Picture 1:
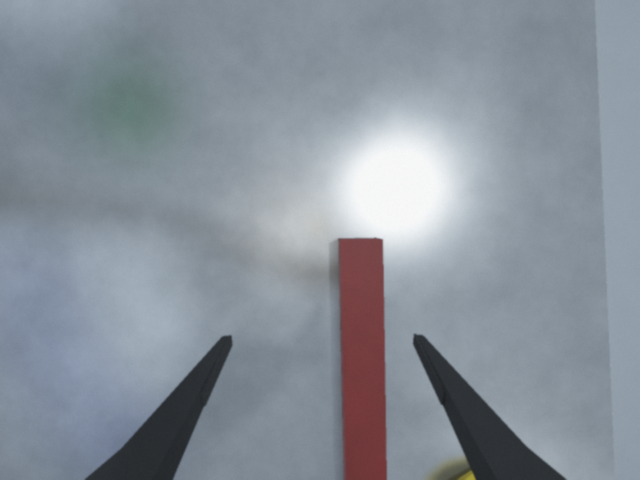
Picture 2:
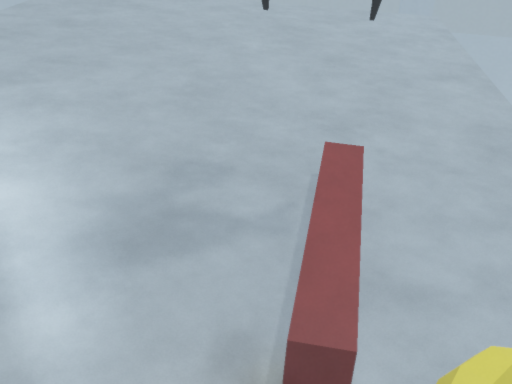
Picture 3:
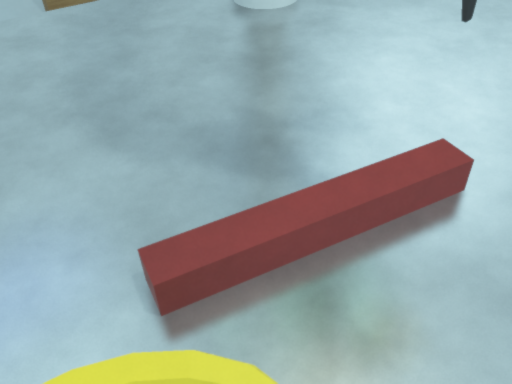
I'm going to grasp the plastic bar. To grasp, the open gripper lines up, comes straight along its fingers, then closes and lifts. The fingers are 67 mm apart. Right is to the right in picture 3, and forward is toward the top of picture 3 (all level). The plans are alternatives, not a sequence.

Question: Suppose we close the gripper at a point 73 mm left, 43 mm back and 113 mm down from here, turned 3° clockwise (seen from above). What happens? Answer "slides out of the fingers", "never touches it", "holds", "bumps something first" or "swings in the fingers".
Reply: bumps something first

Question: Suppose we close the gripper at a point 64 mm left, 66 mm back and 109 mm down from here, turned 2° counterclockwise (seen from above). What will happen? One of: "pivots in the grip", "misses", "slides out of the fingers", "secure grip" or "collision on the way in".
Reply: secure grip

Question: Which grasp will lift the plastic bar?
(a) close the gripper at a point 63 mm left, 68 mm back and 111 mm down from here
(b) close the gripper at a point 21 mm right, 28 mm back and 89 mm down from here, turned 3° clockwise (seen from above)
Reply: (a)

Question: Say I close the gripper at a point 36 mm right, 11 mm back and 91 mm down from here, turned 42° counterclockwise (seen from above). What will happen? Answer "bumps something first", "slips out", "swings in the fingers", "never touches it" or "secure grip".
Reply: never touches it

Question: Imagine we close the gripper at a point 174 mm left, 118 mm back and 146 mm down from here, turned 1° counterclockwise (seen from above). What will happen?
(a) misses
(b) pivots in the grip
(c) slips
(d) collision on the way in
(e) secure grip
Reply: d

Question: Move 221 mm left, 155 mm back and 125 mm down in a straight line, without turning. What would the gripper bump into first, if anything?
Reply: The banana

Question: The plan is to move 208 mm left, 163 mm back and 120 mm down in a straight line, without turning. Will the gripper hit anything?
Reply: Yes.

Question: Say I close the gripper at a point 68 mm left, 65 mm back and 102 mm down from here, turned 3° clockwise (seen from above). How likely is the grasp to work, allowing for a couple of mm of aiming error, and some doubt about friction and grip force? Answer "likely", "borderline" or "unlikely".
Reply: borderline
